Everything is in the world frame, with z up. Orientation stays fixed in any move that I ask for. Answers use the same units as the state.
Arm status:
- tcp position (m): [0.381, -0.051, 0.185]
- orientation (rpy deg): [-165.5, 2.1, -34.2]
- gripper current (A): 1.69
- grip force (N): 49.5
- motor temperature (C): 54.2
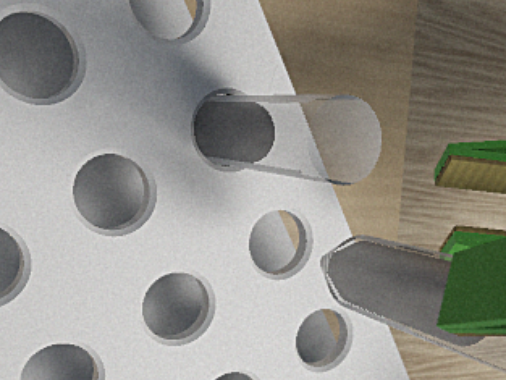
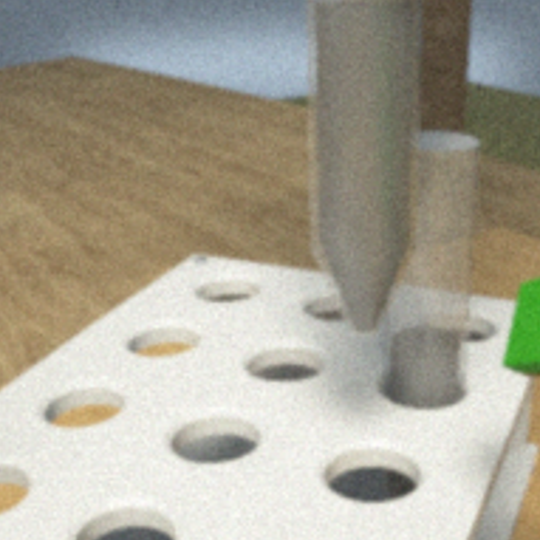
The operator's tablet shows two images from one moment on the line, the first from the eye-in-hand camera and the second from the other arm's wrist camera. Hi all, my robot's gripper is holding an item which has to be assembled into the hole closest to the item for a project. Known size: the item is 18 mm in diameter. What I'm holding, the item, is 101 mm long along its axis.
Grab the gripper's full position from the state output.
[0.381, -0.051, 0.185]

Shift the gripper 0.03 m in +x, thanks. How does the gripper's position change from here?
[0.030, 0.000, 0.000]
